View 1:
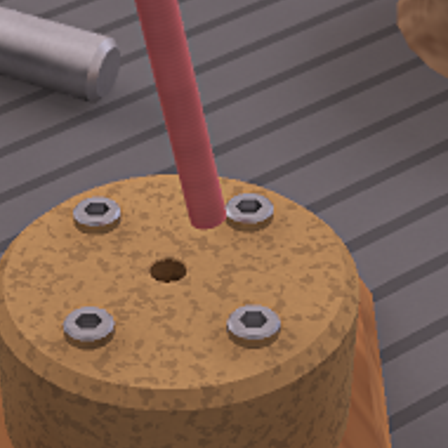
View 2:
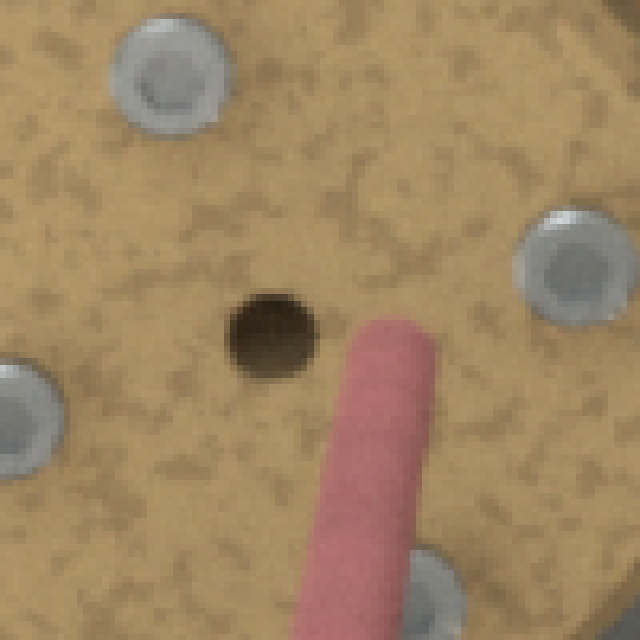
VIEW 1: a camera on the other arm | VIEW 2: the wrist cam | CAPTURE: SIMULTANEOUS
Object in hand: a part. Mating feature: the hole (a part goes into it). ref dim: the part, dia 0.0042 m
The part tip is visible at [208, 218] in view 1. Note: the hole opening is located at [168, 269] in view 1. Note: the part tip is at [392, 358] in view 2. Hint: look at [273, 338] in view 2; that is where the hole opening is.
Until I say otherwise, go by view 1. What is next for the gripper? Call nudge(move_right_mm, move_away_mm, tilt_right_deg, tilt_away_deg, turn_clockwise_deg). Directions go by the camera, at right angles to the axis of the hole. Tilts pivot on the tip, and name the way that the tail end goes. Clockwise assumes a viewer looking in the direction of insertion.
nudge(-4.7, 4.0, 11, -1, 0)
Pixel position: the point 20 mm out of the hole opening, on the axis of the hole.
[165, 130]
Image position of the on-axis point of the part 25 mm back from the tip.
[162, 27]
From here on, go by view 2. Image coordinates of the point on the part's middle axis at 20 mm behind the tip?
[351, 598]
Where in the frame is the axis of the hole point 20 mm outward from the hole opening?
[263, 485]
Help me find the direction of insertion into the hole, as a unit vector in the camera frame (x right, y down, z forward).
[-0.01, -0.15, 0.99]
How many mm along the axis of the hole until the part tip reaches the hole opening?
10.6 mm
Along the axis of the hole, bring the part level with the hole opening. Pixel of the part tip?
[389, 288]
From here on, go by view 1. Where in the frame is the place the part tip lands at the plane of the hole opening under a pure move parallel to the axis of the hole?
[208, 290]
